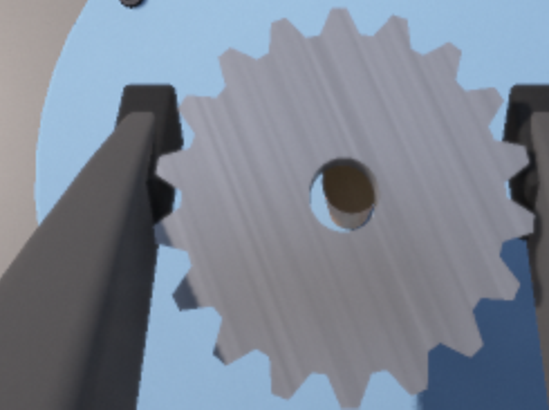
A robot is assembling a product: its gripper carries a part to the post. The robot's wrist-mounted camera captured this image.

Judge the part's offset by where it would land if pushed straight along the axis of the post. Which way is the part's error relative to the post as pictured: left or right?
Left
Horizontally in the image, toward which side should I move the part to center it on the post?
The right.
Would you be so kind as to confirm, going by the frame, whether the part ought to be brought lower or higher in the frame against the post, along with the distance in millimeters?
Higher, 2.3 mm
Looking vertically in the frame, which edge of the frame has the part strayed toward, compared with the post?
The bottom edge
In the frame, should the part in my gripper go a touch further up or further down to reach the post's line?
up
